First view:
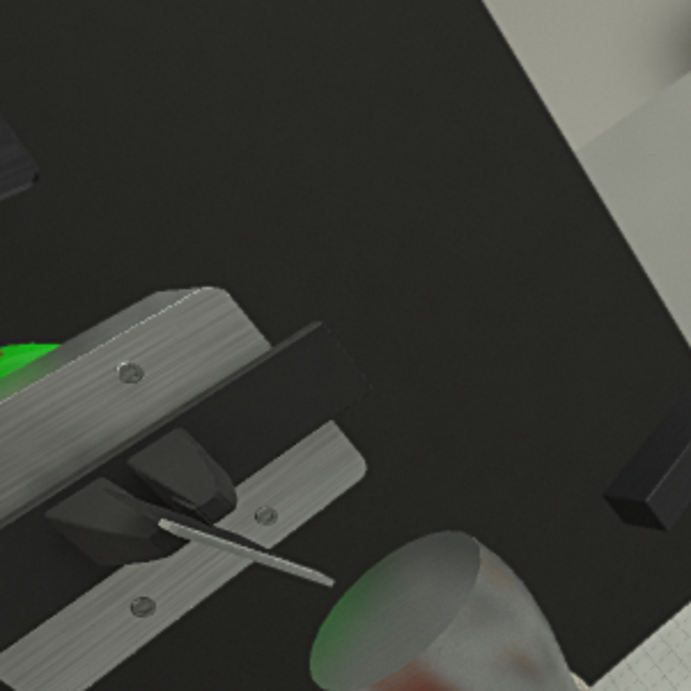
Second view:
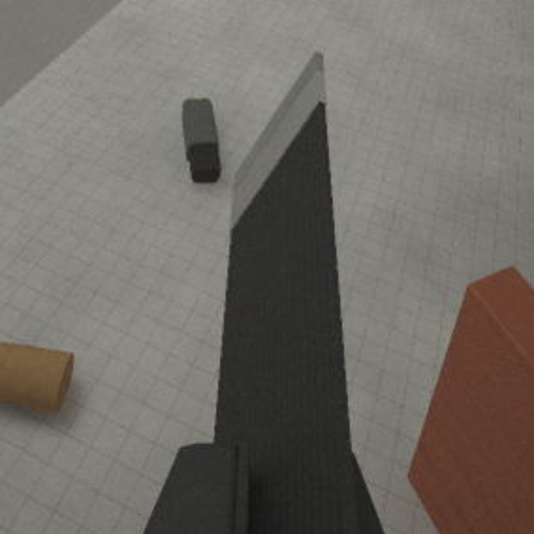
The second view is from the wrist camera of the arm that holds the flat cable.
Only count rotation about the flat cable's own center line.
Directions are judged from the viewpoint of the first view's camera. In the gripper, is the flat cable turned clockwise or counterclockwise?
counterclockwise
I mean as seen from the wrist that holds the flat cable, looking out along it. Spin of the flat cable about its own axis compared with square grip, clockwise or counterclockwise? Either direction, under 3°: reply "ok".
clockwise
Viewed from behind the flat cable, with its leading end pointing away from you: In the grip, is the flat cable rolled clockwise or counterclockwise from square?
clockwise
